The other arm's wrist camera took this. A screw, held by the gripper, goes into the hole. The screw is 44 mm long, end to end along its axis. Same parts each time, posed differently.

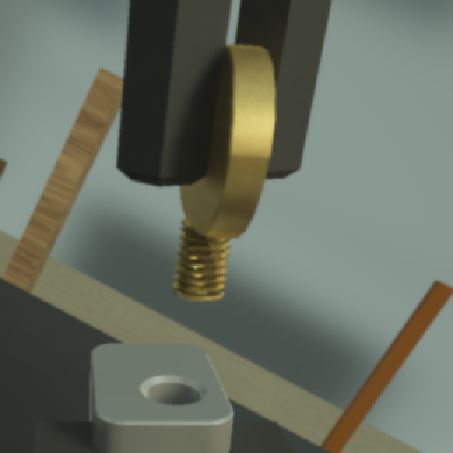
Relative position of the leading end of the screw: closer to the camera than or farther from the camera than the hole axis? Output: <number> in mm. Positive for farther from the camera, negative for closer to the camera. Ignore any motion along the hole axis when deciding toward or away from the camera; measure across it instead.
5
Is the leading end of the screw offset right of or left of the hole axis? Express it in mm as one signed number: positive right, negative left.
3
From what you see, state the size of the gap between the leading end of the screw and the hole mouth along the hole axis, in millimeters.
18 mm

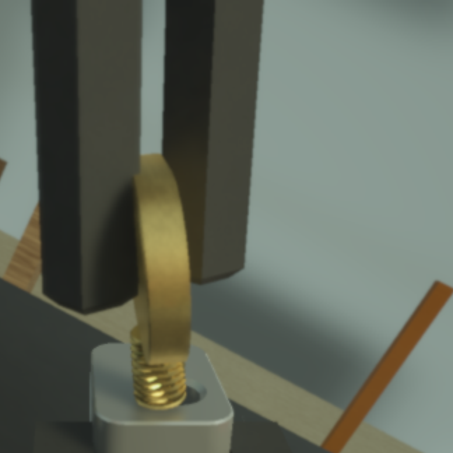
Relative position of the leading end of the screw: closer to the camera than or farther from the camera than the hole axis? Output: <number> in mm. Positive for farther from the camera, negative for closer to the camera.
-6
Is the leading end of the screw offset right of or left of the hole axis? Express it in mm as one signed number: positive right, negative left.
-2
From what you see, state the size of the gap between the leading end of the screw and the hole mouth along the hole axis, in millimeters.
1 mm
